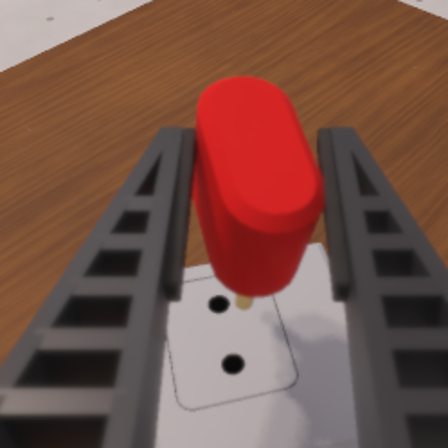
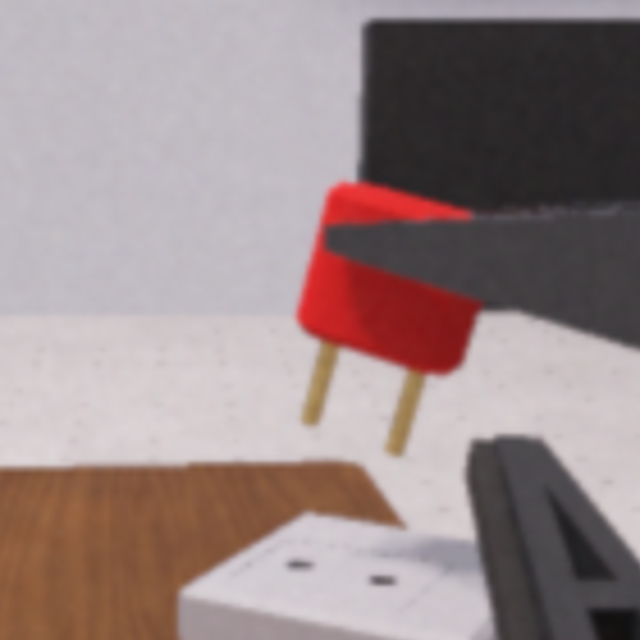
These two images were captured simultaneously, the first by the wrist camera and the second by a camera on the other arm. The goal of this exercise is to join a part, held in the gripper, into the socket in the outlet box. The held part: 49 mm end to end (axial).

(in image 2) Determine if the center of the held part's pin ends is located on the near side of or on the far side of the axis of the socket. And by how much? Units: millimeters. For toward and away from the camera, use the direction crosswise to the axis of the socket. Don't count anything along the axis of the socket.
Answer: far side, 3 mm

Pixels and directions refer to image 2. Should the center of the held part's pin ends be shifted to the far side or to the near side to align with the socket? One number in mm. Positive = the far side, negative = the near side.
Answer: -3
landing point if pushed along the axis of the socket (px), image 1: (235, 331)
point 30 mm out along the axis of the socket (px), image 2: (345, 433)
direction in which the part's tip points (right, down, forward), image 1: [-0.13, 0.58, 0.80]
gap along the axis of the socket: 28 mm
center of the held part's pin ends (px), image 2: (350, 439)
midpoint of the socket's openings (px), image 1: (225, 332)
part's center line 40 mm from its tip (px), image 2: (404, 246)
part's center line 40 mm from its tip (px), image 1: (254, 168)
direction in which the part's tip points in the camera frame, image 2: [-0.23, 0.92, 0.33]
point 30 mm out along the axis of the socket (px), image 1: (221, 263)

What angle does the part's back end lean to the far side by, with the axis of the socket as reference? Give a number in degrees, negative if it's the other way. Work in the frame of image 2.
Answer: -0.5
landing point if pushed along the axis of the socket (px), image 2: (346, 568)

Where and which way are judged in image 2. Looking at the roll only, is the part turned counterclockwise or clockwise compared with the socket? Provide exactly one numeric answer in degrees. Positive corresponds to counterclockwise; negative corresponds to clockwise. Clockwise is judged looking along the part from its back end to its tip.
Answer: 2.9
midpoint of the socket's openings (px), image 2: (340, 572)

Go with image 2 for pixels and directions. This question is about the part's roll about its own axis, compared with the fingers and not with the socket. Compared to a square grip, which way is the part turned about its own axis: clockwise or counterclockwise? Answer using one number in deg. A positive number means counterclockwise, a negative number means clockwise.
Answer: 15.9
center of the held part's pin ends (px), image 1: (233, 266)

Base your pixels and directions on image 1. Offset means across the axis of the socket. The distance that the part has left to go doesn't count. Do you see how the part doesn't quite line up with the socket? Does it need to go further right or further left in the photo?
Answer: It needs to go further left.

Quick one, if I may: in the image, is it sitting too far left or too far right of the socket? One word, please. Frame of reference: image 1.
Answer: right
